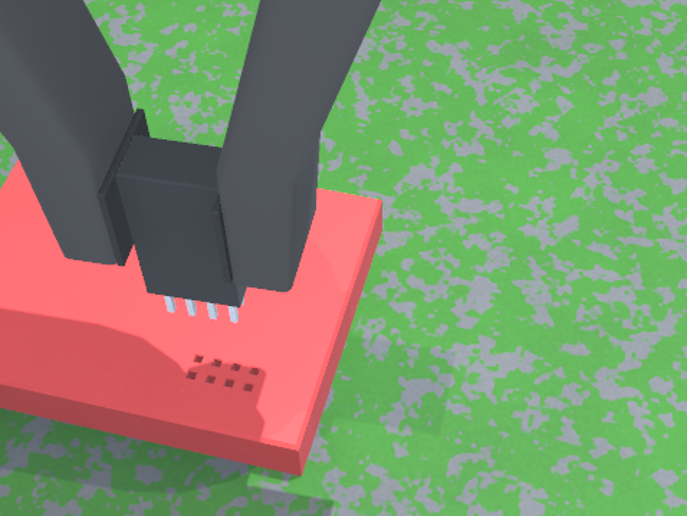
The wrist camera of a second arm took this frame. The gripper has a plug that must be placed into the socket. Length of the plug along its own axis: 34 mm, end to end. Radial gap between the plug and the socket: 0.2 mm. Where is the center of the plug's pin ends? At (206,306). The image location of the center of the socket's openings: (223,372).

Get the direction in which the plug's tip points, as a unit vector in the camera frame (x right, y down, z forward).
[0.01, 0.60, 0.80]
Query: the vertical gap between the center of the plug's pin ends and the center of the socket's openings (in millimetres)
20.9 mm
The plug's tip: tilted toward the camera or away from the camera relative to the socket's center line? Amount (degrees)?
0 degrees
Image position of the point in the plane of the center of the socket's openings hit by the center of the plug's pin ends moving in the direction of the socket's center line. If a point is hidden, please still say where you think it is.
(221,376)
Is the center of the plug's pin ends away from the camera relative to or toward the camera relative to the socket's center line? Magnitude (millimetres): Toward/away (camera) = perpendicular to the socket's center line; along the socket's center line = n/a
toward, 0.7 mm
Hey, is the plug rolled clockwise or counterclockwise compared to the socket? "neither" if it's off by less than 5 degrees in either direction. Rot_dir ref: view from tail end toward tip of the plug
neither
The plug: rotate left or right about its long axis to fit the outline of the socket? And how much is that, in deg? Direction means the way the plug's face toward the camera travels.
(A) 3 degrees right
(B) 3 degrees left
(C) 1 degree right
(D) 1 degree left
B
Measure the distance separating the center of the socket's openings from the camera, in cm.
20.6 cm
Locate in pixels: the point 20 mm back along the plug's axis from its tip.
(189,226)
